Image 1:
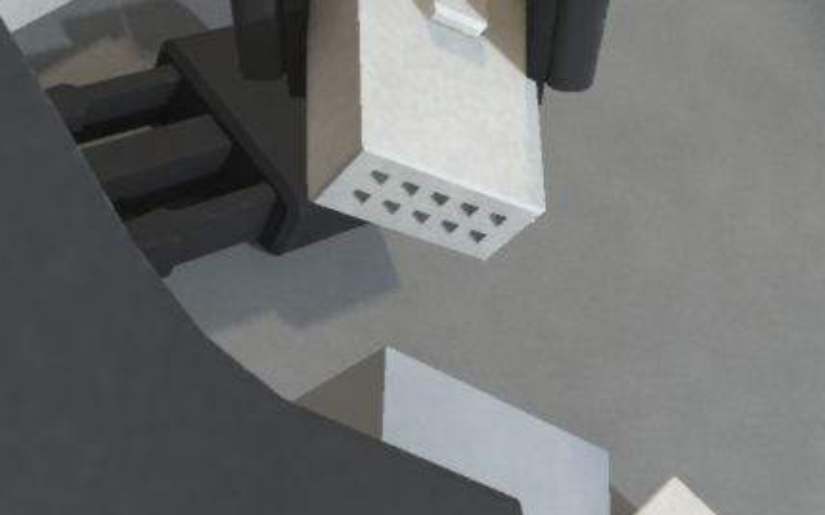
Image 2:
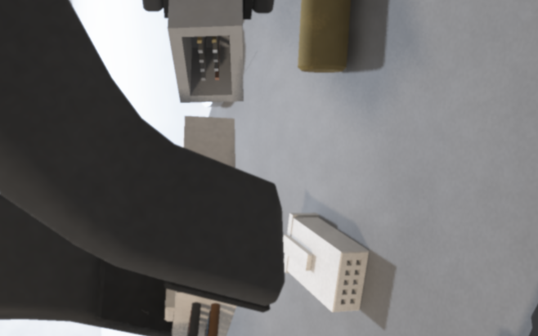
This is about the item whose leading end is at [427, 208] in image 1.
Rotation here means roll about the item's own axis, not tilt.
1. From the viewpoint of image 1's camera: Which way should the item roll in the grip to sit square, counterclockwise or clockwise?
Counterclockwise
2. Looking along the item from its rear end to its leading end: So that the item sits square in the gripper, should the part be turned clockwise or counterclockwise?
Clockwise
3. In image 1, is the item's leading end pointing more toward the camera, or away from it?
Toward
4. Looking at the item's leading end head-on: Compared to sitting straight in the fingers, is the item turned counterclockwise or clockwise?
Clockwise
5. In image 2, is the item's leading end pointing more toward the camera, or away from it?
Away
